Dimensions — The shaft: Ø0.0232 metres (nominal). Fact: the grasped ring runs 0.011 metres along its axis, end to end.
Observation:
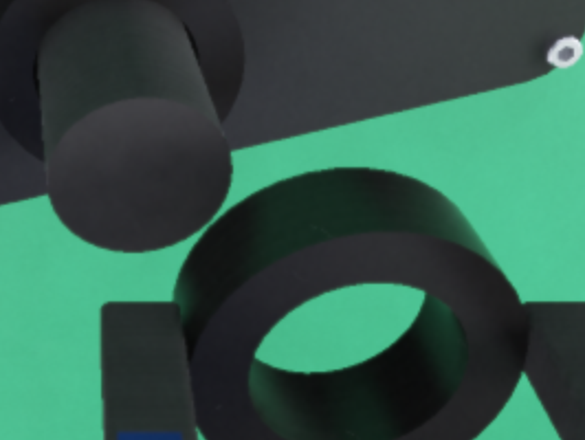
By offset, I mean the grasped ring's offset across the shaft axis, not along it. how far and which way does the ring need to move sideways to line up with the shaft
17 mm left
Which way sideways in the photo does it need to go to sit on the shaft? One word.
left
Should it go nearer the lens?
Yes
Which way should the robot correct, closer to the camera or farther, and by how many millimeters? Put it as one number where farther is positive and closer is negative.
-19 mm
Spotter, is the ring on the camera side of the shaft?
No
